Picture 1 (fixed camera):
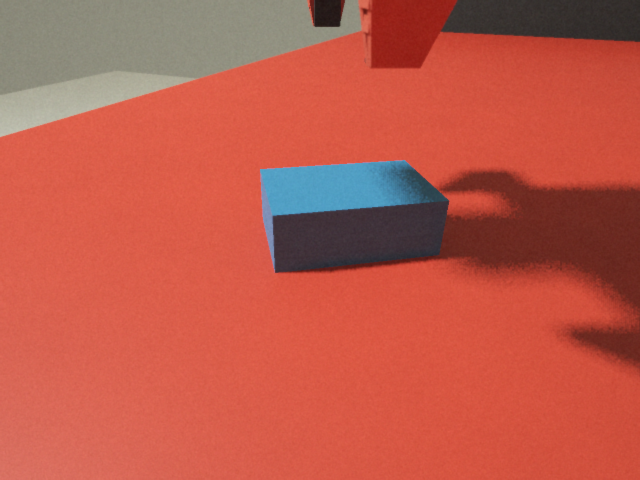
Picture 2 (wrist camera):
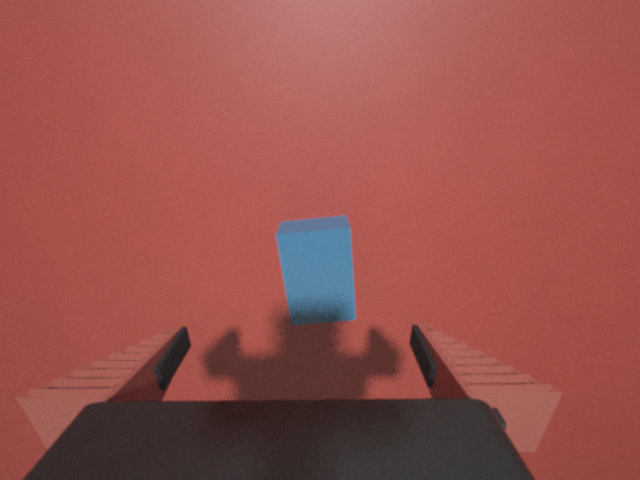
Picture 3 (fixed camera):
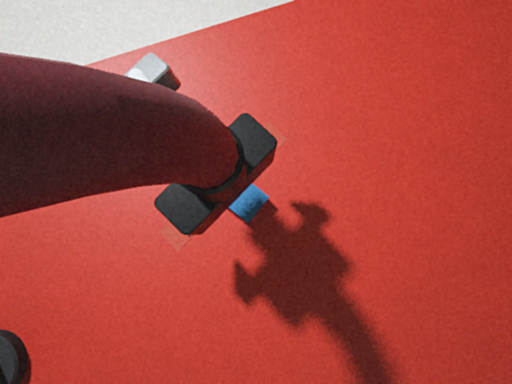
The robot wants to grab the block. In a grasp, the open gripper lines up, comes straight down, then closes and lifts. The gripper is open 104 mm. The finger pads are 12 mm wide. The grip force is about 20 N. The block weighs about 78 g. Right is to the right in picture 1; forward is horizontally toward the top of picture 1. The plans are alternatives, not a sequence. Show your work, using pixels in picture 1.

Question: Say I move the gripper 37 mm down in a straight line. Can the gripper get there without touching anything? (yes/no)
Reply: Path of the gripper's tip: [348, 39] to [343, 144]
Height above the table: 83 mm to 46 mm
Nothing is in the way.
Answer: yes

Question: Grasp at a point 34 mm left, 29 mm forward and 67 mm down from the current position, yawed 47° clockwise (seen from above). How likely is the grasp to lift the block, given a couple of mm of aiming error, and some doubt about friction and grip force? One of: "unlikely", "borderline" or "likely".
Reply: Open fingertips: [173, 223] and [333, 157]
Their height above the table: 16 mm
Way in: clear.
The fingers overlap it by 10 mm from their tips.
They meet a corner or a slope.
That's too steep for friction to hold.
Answer: unlikely

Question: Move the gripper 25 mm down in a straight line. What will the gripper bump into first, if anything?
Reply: Path of the gripper's tip: [348, 39] to [345, 113]
Height above the table: 83 mm to 58 mm
Nothing is in the way.
Answer: Nothing

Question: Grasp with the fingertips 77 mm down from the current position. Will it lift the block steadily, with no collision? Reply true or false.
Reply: Open fingertips: [323, 186] and [365, 312]
Their height above the table: 6 mm
Way in: clear.
The fingers overlap it by 20 mm from their tips.
Width at the pads: 47 mm
Once gripped, the pads press on it about 5° from head-on.
Weight: about 78 g
Center of mass: [346, 210], 5 mm horizontally from the middle of where it's gripped
The pads can hold that.
Answer: true

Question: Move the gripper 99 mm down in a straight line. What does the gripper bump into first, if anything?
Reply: Path of the gripper's tip: [348, 39] to [337, 275]
Height above the table: 83 mm to -16 mm
After 84 mm, a finger hits the table at [313, 197].
Answer: The table

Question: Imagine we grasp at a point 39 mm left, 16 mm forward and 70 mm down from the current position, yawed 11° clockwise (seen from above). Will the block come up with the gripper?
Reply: Open fingertips: [224, 264] and [272, 161]
Their height above the table: 14 mm
Way in: clear.
The fingers overlap it by 12 mm from their tips.
They meet a corner or a slope.
That's too steep for friction to hold.
Answer: No
